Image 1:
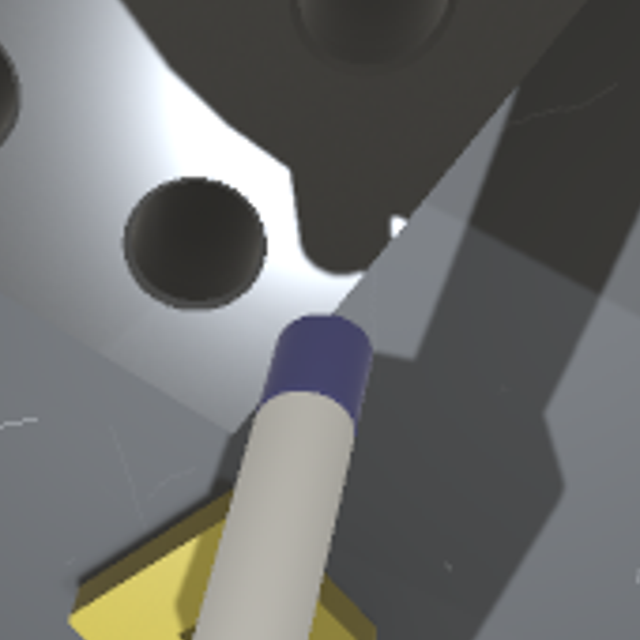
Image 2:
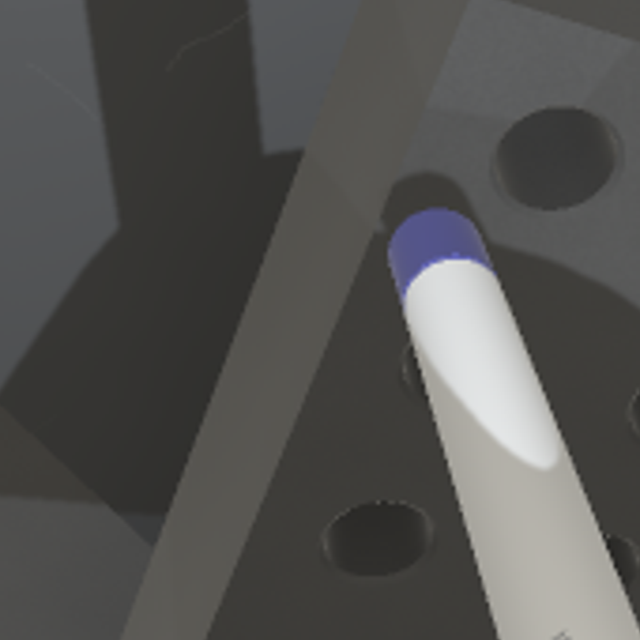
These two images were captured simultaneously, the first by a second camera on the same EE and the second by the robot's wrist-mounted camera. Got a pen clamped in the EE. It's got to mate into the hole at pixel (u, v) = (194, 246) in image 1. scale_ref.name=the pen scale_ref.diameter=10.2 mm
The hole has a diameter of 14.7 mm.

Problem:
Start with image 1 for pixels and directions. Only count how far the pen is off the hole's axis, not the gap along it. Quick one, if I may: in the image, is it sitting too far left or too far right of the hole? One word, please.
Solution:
right

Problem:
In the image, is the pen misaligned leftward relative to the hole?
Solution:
No

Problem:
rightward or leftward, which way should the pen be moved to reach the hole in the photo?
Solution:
leftward

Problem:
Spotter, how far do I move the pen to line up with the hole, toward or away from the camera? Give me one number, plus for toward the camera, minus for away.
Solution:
+0.8 mm

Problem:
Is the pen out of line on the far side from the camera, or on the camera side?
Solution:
On the far side from the camera, 0.8 mm.

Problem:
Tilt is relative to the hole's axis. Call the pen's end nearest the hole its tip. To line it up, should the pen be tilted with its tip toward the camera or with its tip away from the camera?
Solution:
Tilt it 10° with its tip away from the camera.

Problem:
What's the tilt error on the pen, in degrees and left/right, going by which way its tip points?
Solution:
2° right

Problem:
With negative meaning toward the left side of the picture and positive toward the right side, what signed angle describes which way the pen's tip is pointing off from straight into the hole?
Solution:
+2°
